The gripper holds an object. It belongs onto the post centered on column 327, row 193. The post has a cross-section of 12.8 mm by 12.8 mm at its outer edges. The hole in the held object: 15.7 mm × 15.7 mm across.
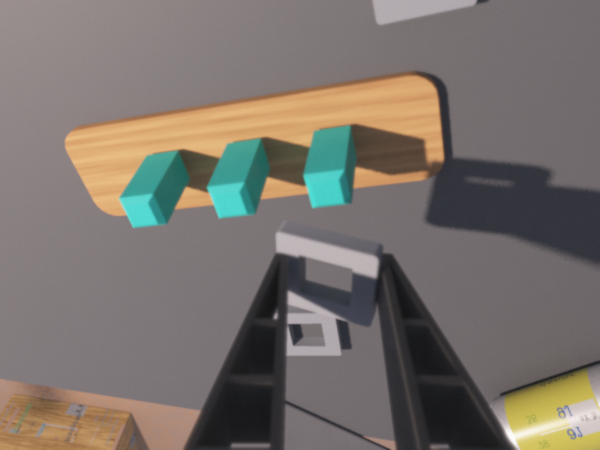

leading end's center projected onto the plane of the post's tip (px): [337, 223]

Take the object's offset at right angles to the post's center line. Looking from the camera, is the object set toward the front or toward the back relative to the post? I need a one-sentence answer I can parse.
It is set toward the back.

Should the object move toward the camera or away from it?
toward
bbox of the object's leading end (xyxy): [283, 218, 384, 314]
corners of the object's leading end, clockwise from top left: [283, 218], [384, 243], [375, 314], [286, 288]

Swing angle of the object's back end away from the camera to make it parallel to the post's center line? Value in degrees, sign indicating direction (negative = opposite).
-4.0

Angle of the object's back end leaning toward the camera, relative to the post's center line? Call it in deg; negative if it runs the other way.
-4.0
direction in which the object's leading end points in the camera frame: [0.36, -0.62, 0.70]
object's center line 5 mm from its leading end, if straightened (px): [329, 279]
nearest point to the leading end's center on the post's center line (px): [320, 236]
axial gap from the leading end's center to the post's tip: 21.3 mm
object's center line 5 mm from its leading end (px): [325, 279]

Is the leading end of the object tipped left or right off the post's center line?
right

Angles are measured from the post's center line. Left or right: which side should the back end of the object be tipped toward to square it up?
Right
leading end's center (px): [331, 268]

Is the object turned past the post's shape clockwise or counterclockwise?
clockwise

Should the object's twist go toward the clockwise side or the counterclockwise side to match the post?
counterclockwise

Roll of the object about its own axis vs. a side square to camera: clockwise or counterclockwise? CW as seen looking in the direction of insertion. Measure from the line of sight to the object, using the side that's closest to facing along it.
counterclockwise
